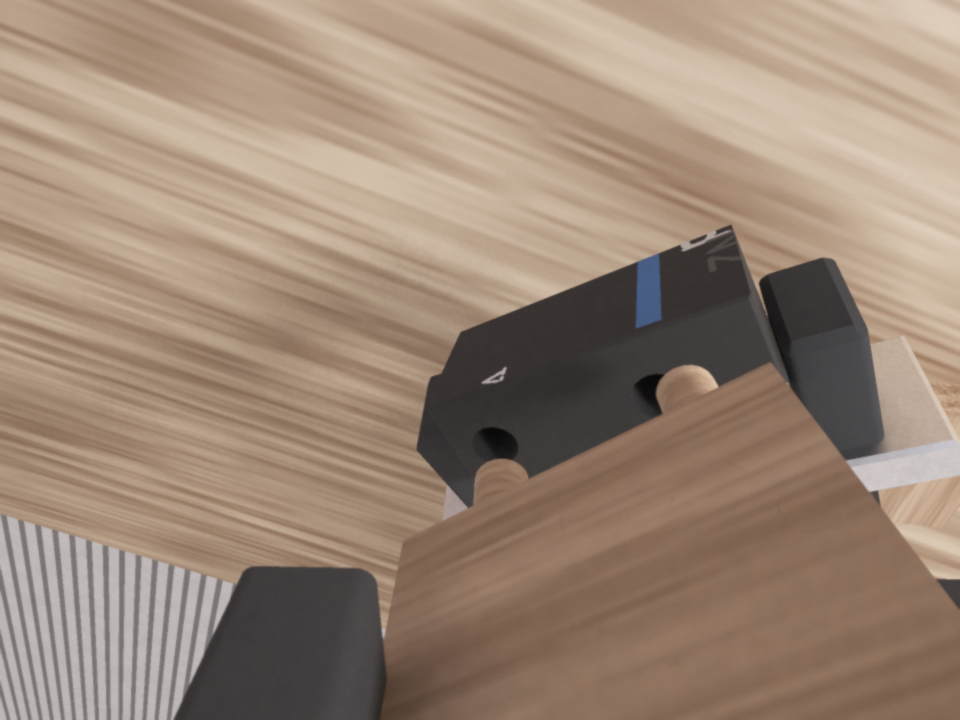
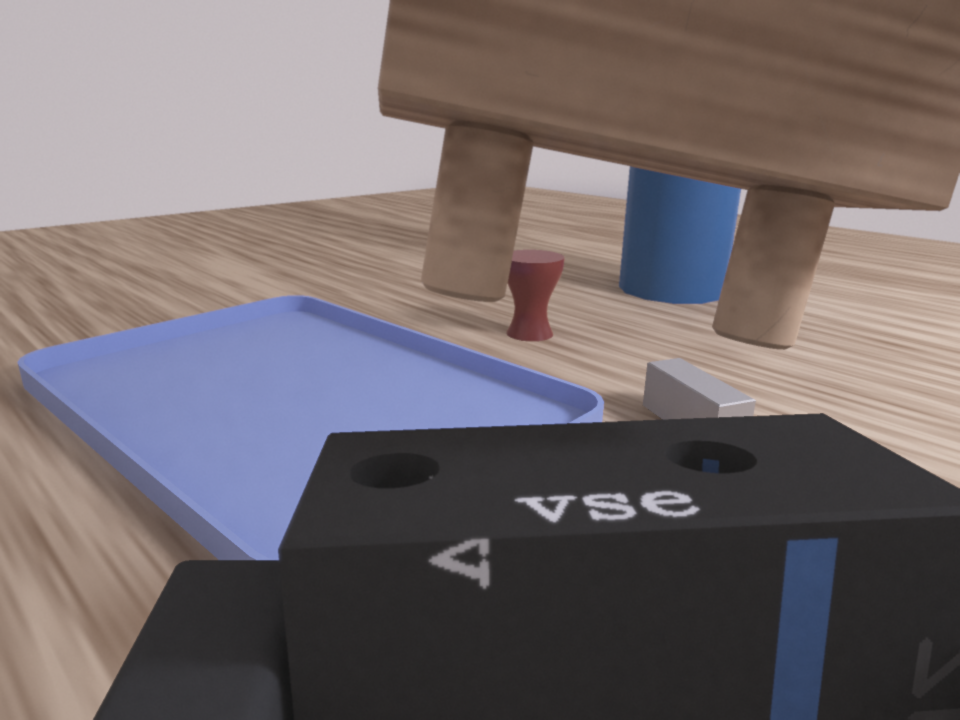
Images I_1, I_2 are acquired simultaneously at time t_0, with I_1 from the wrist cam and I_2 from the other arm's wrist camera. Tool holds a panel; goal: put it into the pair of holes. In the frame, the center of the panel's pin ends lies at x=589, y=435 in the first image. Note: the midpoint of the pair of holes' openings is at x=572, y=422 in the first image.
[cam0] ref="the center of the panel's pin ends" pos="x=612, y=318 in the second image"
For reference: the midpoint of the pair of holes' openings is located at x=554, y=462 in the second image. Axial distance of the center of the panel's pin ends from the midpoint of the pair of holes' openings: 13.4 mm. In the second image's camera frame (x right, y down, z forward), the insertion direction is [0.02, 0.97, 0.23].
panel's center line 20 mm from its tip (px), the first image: x=606, y=522
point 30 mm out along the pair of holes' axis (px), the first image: x=552, y=550
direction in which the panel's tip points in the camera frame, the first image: [0.03, -0.45, 0.89]
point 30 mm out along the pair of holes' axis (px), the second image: x=557, y=148
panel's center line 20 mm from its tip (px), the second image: x=657, y=118
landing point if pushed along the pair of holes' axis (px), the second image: x=608, y=440
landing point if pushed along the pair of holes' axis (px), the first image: x=595, y=386

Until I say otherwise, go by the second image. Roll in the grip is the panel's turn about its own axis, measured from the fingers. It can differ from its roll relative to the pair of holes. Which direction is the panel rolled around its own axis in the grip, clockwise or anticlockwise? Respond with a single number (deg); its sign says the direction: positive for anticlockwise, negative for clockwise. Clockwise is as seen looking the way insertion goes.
32

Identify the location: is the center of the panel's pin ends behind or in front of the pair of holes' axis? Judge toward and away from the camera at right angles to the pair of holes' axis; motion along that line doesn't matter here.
behind

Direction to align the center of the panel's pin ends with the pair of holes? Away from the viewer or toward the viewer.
toward

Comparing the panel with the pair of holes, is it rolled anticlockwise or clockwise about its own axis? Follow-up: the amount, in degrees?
4° anticlockwise

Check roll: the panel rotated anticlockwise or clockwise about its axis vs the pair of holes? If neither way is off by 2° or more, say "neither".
anticlockwise

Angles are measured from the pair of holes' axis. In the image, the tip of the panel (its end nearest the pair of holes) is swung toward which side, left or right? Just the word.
left

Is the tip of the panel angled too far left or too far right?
Too far left

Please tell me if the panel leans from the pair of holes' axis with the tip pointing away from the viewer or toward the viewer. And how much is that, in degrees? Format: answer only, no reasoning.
3° toward

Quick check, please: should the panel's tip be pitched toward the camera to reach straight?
No

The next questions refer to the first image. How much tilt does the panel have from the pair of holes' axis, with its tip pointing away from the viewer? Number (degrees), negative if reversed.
6
